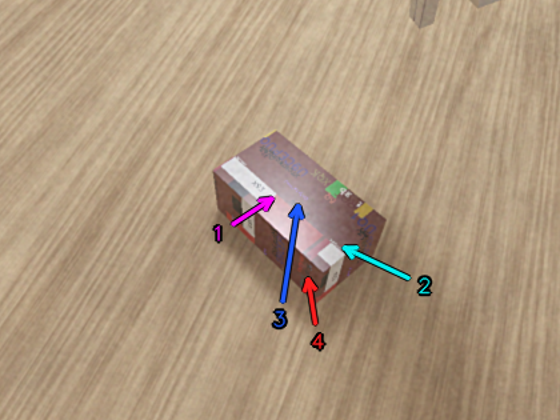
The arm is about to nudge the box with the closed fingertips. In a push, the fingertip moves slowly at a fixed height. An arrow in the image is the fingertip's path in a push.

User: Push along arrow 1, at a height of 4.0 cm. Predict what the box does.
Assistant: It slides, and turns clockwise by about 15° (seen from above).
